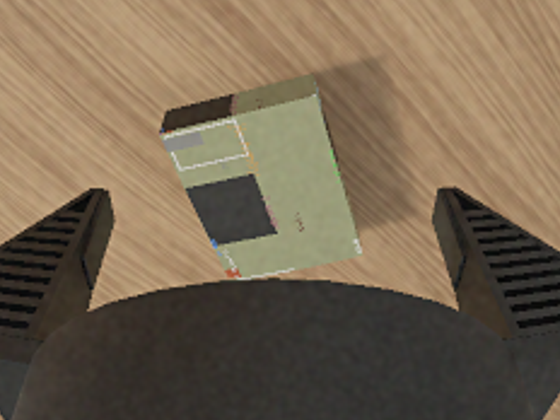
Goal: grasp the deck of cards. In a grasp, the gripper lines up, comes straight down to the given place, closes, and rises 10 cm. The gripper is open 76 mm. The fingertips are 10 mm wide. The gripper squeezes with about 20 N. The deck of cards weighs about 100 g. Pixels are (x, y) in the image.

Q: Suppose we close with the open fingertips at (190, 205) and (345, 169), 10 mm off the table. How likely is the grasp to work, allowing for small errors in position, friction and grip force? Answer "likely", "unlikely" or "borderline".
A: likely
